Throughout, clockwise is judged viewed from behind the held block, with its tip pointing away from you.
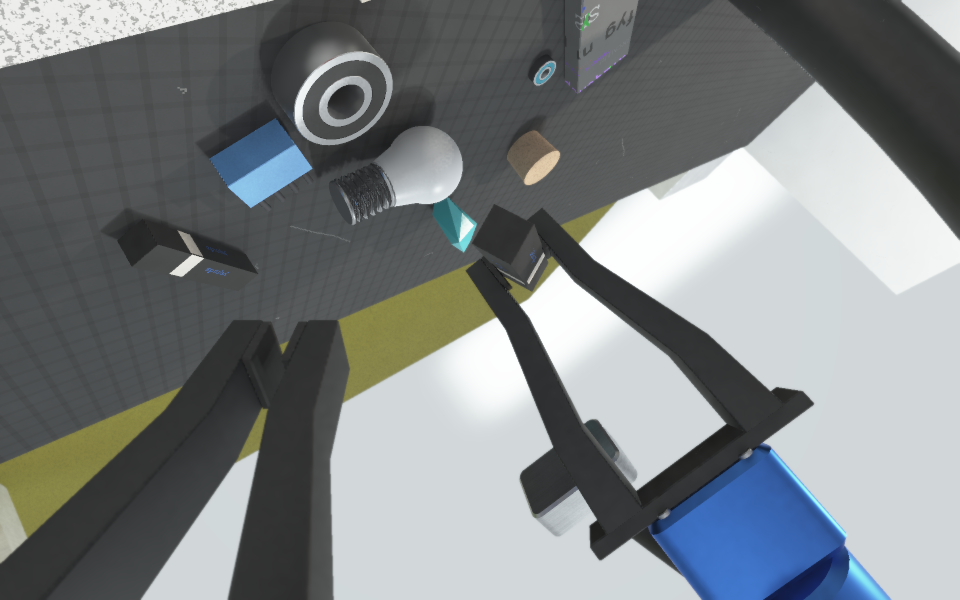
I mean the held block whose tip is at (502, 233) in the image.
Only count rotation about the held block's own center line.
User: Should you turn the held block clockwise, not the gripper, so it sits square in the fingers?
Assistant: No
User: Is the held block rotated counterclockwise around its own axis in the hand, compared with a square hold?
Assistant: No
